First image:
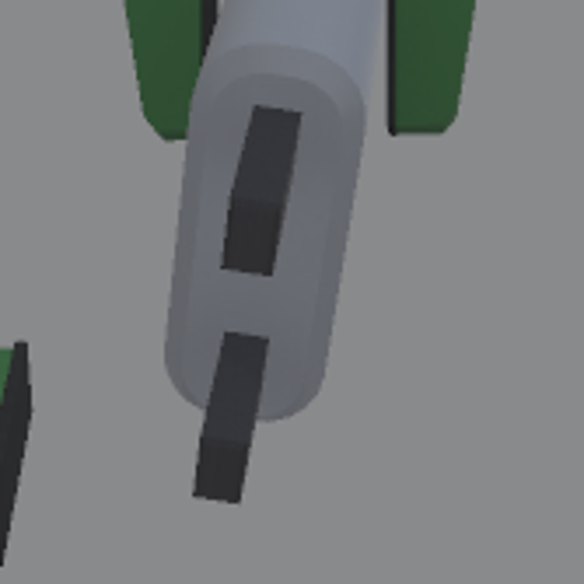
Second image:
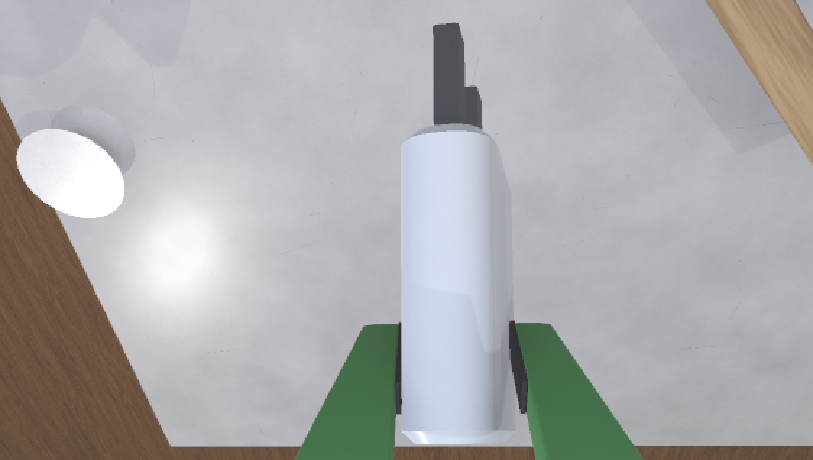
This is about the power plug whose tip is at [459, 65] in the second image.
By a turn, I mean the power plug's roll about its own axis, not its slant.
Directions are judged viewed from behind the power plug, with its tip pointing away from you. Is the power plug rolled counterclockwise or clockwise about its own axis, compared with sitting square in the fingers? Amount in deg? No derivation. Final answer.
counterclockwise, 11°

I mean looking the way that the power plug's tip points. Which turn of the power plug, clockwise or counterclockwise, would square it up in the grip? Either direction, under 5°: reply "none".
clockwise

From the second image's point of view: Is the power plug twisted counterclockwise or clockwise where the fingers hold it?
counterclockwise

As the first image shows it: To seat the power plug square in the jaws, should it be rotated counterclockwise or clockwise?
counterclockwise
